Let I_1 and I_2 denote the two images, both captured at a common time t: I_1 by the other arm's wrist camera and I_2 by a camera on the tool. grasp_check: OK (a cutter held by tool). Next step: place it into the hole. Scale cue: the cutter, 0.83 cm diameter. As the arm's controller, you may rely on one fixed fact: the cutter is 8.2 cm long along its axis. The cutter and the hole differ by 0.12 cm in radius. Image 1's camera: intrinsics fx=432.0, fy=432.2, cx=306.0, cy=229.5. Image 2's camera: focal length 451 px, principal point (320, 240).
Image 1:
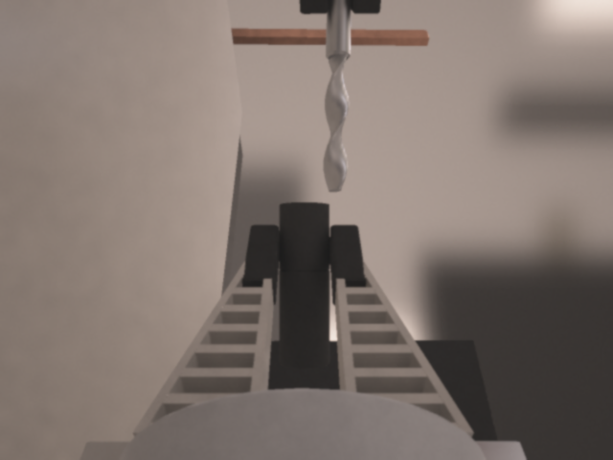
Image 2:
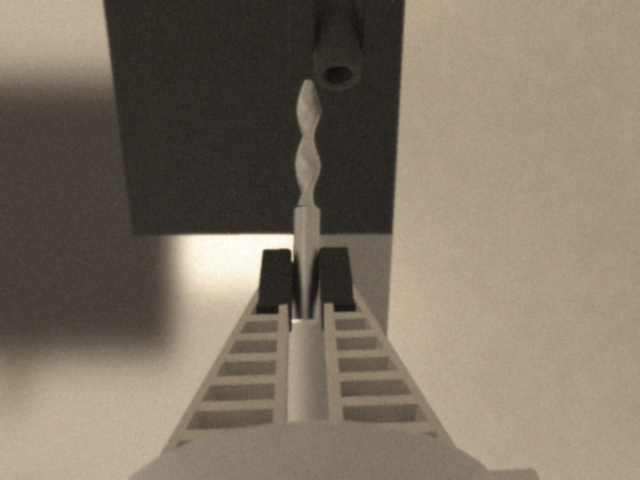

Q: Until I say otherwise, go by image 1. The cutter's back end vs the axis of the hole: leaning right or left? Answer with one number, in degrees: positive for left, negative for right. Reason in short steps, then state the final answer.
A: Leading end at (334, 190)
50 mm back along its center line: (338, 44)
If it were straight, that would be at (334, 44)
The difference has a component of 3.7 px right
At about 2.94 px/mm, that's 3.7 / 2.94 = 1.3 mm
Its back end leans asin(1.3 / 50) = 1° that way, so its leading end points left
So: -1
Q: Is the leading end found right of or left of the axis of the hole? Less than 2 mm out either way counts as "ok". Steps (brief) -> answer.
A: Leading end at (334, 190), hole at (304, 204)
Gap along the axis ≈ 4.7 mm
Pushed straight in, it lands at (334, 204)
Its miss has a component of 30.4 px right
Scale that way ≈ 2.99 px/mm
Offset = 30.4 / 2.99 = 10.2 mm
So: Right
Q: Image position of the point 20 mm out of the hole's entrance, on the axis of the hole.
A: (304, 145)
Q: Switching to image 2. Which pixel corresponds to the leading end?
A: (309, 86)
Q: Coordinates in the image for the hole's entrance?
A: (338, 76)
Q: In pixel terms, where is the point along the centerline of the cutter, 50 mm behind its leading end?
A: (306, 222)
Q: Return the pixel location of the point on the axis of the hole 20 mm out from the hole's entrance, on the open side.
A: (339, 127)
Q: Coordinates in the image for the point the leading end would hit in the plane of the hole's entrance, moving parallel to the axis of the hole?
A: (309, 75)
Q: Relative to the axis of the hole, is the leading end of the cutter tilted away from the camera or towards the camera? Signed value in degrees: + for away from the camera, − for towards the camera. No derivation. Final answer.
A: 0
